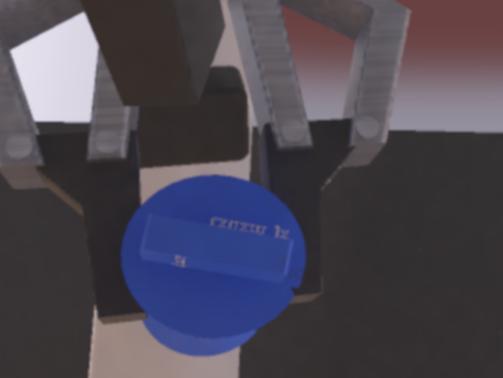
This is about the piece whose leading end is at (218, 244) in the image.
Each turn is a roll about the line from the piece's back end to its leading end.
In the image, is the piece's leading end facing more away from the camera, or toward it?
Toward
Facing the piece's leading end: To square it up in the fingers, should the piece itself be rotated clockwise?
No
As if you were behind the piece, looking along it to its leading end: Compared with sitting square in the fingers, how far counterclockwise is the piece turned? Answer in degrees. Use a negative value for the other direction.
16
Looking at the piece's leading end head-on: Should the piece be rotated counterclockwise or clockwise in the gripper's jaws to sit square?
Counterclockwise
